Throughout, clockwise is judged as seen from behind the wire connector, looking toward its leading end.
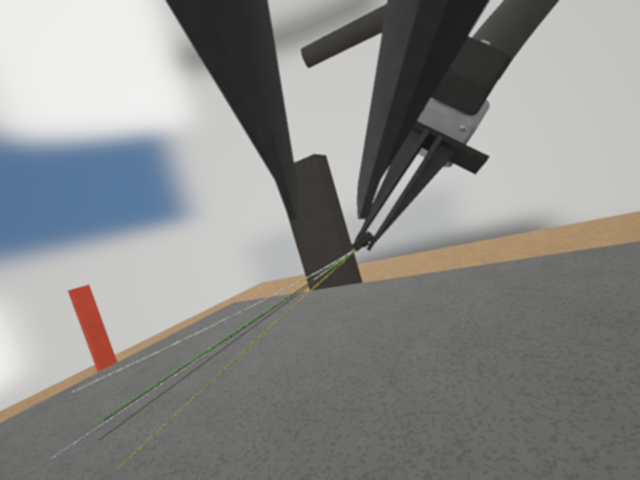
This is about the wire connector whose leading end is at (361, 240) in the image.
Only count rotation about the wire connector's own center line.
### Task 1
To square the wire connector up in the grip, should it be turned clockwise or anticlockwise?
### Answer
clockwise
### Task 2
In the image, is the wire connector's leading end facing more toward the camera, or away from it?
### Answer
toward
